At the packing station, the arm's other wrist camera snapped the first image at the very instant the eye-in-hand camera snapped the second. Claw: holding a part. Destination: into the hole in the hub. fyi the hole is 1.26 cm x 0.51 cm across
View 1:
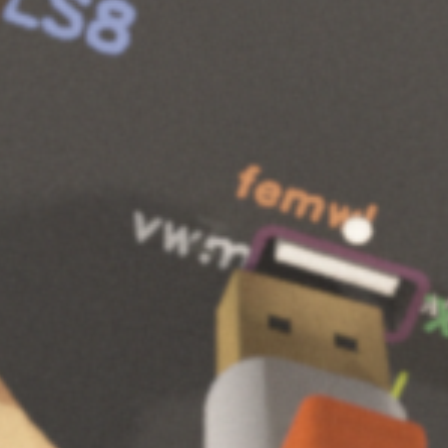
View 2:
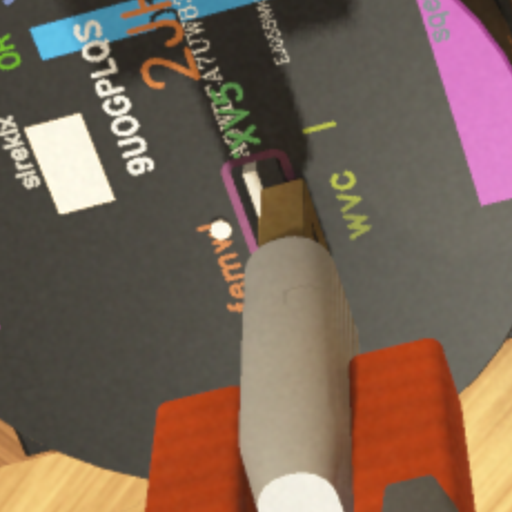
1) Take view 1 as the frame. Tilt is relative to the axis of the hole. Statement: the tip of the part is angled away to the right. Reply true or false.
false

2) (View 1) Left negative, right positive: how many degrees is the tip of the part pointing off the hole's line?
-2°

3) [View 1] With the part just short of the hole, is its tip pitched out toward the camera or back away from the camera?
Out toward the camera

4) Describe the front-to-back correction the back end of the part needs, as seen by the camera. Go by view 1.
Leaning toward the camera

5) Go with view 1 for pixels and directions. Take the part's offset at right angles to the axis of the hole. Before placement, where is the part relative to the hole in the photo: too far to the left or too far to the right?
It's too far to the left.

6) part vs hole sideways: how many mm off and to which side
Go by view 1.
2.7 mm, left

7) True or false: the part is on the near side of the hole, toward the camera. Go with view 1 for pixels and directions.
False

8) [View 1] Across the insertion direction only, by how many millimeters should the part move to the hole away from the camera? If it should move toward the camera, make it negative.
-1.3 mm
